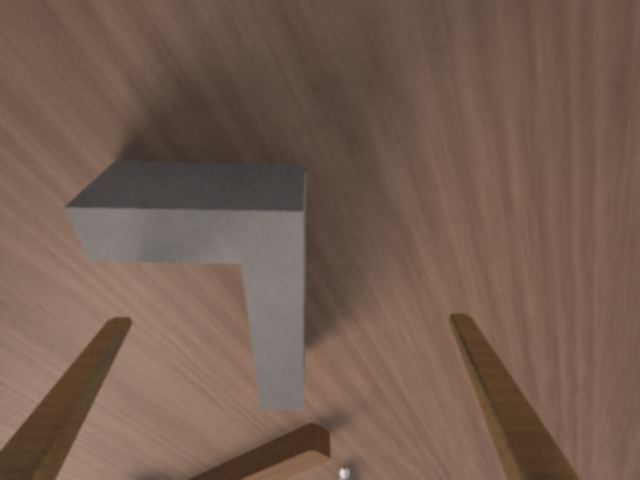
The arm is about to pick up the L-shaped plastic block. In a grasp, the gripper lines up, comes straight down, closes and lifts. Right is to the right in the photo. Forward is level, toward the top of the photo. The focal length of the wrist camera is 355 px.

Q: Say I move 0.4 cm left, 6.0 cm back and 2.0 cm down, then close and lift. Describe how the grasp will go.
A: It's held firmly, and lifts cleanly.

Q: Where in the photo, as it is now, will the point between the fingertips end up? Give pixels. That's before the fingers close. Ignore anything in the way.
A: (291, 370)

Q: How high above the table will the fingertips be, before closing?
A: 1.9 cm
